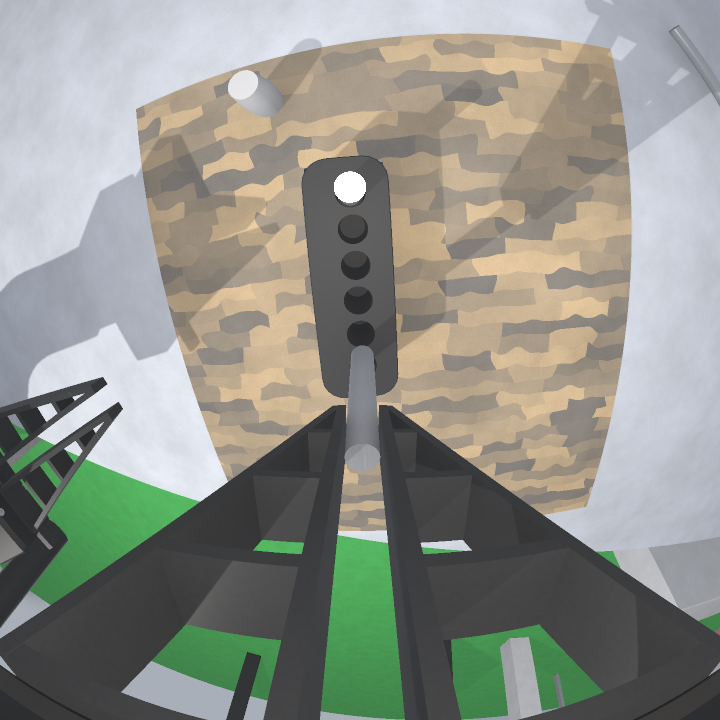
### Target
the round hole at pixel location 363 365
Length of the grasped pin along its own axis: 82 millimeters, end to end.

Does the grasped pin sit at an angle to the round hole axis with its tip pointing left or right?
right
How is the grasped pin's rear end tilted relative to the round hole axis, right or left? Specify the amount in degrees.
left, 2°
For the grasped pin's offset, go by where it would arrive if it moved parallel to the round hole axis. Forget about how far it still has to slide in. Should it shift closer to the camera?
No
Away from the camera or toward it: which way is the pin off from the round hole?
toward
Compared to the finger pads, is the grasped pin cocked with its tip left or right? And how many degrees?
0°
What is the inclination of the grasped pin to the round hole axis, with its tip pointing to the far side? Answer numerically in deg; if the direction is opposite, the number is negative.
-1
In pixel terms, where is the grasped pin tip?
(362, 355)
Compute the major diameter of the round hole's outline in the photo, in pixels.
27 px
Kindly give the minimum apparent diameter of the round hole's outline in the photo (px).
25 px
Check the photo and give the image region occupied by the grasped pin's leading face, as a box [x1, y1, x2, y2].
[351, 345, 373, 365]
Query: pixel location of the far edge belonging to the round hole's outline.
(364, 377)
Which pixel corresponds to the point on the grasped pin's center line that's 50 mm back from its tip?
(362, 406)
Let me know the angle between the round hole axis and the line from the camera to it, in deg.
24°
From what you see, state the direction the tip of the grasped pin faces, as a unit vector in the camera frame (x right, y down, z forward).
[0.00, -0.40, 0.91]
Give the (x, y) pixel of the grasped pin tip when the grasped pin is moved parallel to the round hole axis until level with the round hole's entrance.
(362, 353)
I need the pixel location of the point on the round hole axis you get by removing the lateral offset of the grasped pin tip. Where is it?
(363, 367)
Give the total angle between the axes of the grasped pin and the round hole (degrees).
2°
